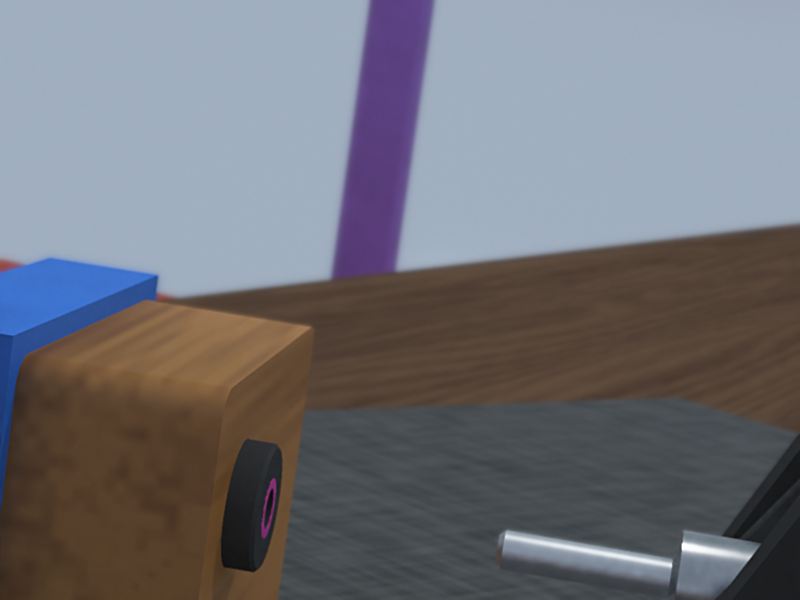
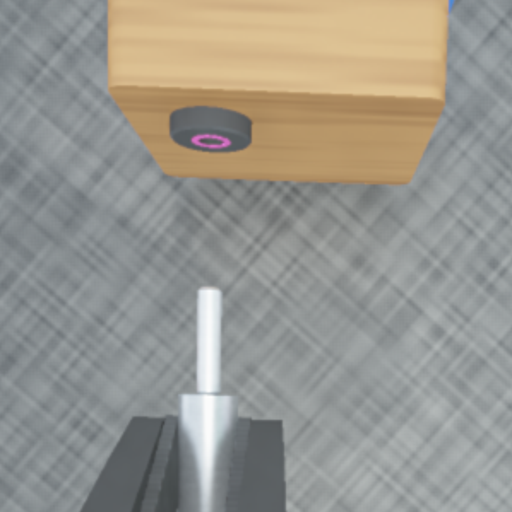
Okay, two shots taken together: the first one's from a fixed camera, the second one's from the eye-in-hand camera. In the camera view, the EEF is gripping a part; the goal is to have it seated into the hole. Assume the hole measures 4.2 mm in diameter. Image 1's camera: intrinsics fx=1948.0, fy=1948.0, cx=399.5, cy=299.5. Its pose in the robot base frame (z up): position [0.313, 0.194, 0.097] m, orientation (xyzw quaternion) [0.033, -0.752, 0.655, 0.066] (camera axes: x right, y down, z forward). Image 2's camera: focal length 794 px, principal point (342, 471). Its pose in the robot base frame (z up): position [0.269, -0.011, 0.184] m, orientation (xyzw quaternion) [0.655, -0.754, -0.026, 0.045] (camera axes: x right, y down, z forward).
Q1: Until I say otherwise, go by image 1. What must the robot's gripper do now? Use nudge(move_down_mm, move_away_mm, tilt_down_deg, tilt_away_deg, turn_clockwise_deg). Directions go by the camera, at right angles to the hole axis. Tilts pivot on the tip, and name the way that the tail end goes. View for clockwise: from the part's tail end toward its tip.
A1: nudge(-0.1, 0.0, 0, 0, 0)
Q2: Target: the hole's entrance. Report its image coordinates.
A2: (268, 508)
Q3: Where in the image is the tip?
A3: (497, 548)
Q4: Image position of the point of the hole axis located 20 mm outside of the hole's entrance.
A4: (461, 541)
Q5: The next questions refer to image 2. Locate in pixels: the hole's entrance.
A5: (211, 141)
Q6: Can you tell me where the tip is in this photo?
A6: (209, 287)
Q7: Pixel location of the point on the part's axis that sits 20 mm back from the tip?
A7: (208, 407)
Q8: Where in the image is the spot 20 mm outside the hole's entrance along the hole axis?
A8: (209, 264)
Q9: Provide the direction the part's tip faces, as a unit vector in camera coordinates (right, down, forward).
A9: [0.03, -0.99, -0.10]
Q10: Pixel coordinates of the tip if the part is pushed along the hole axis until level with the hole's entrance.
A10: (211, 141)
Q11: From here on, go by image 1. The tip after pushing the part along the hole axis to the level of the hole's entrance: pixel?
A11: (268, 509)
